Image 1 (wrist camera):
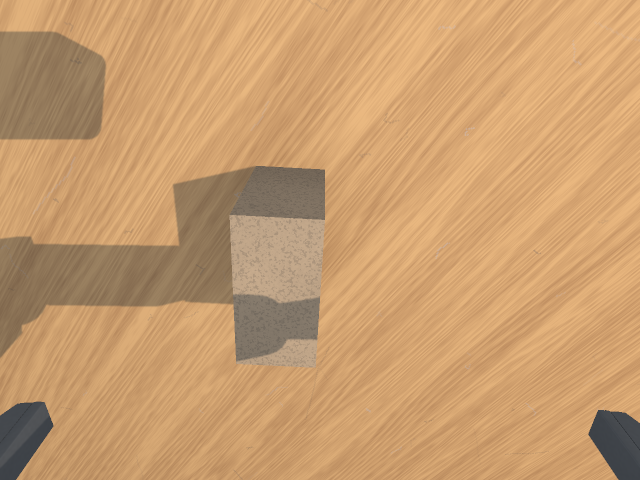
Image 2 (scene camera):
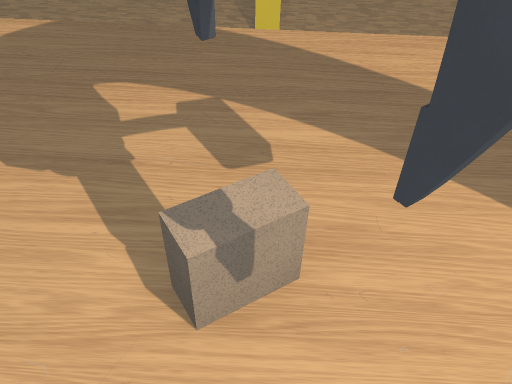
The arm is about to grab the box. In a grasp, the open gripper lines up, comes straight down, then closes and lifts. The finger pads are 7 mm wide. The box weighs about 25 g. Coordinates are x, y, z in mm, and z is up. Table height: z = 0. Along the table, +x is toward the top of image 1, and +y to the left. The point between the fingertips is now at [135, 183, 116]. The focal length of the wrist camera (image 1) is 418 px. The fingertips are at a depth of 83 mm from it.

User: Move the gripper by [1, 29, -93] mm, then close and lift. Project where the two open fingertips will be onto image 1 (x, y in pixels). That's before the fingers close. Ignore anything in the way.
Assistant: [115, 223] and [384, 226]

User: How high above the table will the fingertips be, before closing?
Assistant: 23 mm

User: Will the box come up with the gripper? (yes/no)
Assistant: yes
